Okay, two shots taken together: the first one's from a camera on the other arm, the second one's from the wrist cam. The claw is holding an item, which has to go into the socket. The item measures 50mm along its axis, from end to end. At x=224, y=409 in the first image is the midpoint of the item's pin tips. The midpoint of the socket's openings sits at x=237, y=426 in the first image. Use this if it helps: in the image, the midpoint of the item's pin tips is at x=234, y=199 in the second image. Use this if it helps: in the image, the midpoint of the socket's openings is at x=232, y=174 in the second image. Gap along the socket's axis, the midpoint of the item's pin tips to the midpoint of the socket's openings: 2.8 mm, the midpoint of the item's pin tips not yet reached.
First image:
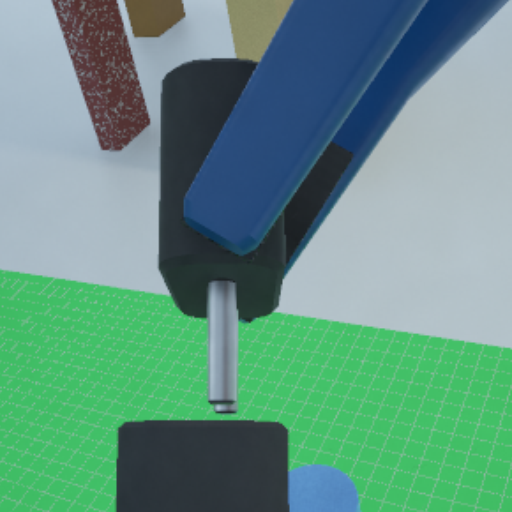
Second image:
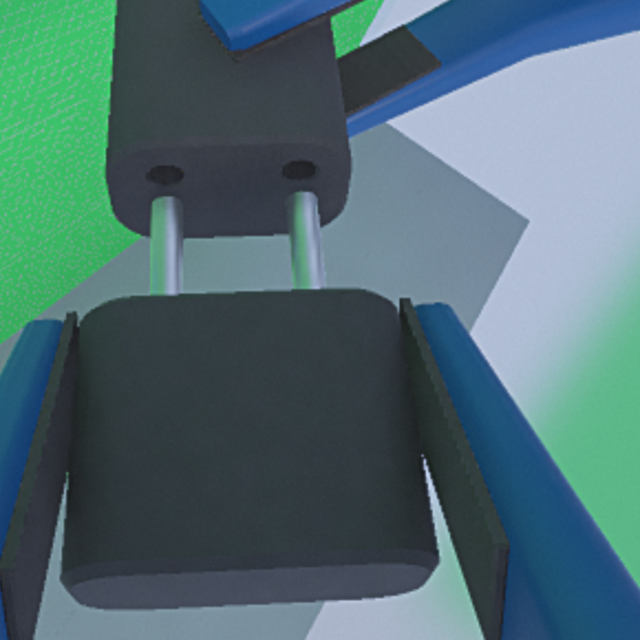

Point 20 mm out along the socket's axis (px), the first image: x=237, y=306
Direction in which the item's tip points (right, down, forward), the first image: [0.00, 0.99, -0.13]
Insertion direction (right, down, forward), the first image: [0.00, 0.99, -0.13]
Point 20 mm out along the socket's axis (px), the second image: x=238, y=302
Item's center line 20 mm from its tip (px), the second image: x=239, y=330
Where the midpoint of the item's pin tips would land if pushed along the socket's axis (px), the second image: x=233, y=183
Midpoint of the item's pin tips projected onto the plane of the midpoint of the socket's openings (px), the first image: x=224, y=426
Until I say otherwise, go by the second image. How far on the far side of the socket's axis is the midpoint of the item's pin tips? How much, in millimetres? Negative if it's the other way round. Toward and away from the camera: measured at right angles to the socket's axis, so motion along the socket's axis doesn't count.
2.1
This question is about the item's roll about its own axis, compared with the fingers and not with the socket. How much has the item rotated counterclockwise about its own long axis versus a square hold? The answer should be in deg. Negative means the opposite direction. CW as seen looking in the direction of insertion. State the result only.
0
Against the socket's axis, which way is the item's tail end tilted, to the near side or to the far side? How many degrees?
0°
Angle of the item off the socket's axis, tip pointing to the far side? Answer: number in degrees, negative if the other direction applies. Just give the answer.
0
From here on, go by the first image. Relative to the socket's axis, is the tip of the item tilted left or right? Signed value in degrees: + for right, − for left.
0
